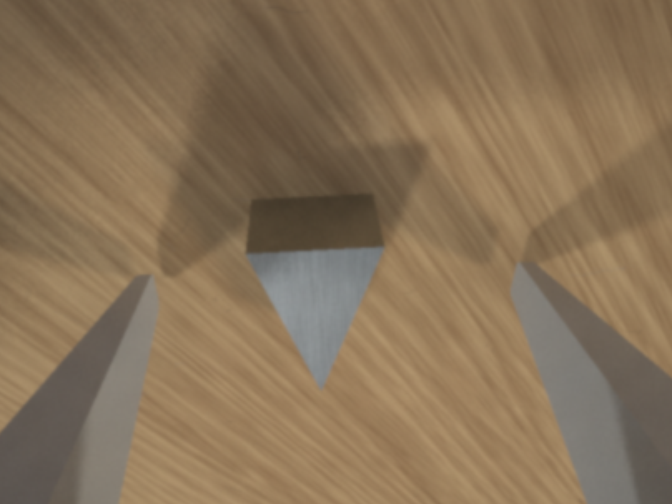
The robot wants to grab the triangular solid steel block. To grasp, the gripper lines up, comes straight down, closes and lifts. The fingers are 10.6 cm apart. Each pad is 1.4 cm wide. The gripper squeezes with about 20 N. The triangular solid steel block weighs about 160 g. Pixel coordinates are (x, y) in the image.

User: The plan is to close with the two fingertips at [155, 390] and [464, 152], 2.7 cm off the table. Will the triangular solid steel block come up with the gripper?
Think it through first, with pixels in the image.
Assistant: Way in: clear.
Between the pads: nothing. They close 0.5 cm short of it.
Answer: No.
